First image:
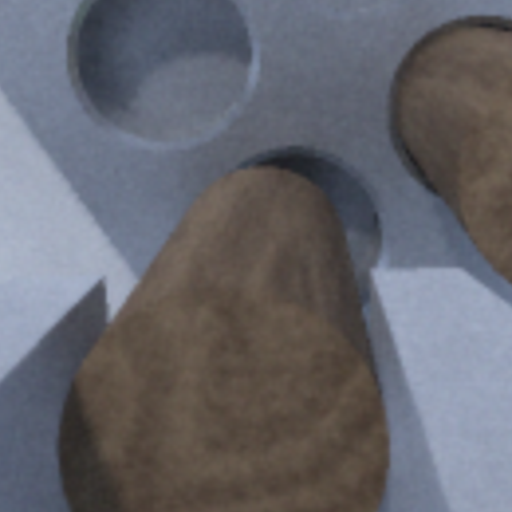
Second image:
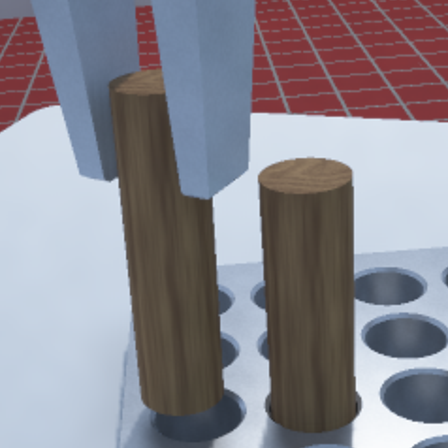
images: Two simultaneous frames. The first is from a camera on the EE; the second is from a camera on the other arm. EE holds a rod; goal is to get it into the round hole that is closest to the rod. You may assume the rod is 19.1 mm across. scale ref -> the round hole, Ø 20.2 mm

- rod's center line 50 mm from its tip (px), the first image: [241, 357]
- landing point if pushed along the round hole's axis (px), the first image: [263, 243]
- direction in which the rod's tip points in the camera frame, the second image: [0.06, 0.89, 0.44]
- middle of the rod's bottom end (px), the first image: [262, 251]
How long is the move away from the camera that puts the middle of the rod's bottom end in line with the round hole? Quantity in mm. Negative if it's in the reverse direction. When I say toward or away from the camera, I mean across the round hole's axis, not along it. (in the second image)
-2
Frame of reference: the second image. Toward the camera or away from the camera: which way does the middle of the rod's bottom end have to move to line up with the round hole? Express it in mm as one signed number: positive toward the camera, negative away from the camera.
2
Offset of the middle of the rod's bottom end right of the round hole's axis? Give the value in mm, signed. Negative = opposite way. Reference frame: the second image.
-3
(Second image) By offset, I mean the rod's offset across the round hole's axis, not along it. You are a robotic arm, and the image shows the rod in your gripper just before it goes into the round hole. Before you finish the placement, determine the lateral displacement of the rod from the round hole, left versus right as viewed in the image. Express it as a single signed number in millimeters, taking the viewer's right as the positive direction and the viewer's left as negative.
-3 mm
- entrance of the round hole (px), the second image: [198, 412]
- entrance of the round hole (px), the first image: [295, 241]
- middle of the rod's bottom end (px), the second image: [182, 392]
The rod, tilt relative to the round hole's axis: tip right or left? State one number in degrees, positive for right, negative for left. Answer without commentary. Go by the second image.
-1
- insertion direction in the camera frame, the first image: [-0.01, -0.09, 1.00]
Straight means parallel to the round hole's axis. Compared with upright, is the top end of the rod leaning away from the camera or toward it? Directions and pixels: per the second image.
away
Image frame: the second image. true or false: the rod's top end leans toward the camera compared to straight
false
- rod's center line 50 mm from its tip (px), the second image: [165, 187]
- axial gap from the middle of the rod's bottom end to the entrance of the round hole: 5 mm
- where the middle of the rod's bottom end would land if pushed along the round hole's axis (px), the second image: [184, 408]
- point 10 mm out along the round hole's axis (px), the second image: [194, 376]
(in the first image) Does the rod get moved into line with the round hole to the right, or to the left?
right
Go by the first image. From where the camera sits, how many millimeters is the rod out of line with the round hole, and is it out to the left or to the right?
4 mm, to the left
